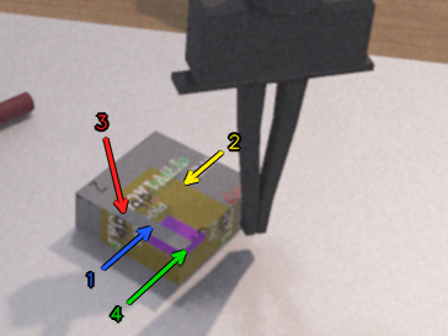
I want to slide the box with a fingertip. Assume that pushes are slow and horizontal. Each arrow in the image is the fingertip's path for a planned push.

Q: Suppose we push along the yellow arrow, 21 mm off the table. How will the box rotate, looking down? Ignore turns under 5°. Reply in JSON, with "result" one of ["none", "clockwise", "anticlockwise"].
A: {"result": "none"}
